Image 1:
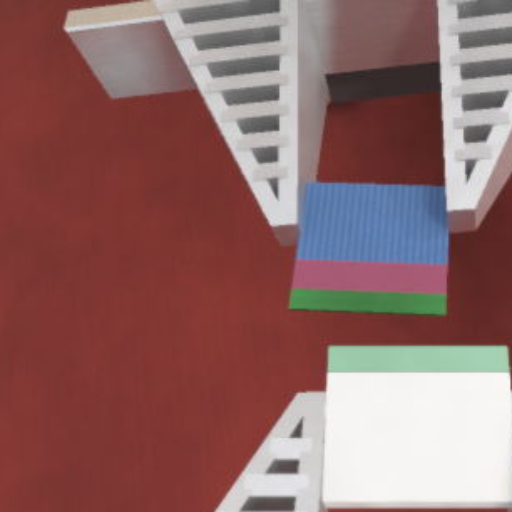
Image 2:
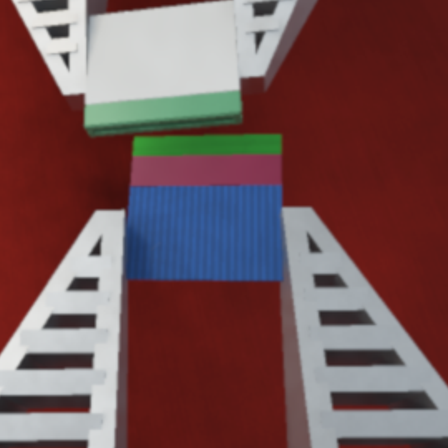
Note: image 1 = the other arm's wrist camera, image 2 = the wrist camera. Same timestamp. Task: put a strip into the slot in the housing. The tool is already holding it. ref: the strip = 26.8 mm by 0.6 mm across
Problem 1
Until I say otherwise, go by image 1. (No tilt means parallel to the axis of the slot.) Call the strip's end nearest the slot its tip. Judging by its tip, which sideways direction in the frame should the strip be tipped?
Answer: Right
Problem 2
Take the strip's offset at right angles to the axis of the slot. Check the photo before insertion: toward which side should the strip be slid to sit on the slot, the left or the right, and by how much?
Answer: The right, 8.7 mm
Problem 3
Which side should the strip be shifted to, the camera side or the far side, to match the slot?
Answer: The far side, 3.7 mm.
